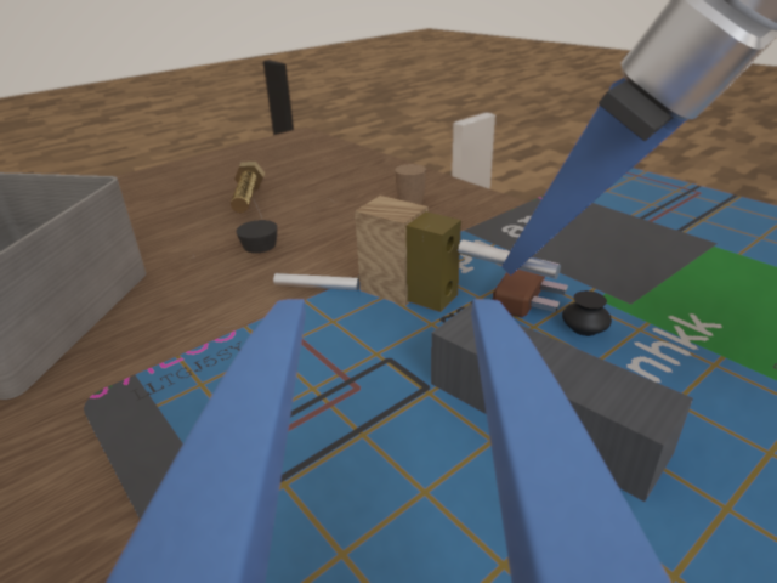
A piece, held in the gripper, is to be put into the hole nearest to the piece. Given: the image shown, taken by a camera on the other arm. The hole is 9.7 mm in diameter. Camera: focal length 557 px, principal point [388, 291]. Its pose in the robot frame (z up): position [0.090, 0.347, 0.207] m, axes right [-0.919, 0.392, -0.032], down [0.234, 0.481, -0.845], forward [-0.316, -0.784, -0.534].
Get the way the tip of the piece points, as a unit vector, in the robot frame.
[0.55, -0.84, -0.01]

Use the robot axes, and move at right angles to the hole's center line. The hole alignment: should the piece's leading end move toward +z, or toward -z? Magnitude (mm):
0.0 mm

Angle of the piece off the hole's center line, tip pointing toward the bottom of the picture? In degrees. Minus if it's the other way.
0

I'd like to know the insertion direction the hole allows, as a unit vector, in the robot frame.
[0.55, -0.84, 0.00]

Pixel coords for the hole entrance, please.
[450, 244]

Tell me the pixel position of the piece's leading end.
[461, 247]

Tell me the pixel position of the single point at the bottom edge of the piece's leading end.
[460, 254]

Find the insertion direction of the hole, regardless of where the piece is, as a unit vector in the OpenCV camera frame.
[-0.83, -0.28, 0.48]

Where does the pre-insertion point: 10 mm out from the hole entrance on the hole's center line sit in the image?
[465, 247]

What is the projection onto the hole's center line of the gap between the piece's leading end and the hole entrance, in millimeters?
7.8 mm

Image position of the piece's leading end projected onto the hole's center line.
[461, 247]

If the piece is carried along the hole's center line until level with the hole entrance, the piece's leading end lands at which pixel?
[450, 244]

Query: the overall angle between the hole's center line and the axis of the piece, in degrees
0 degrees
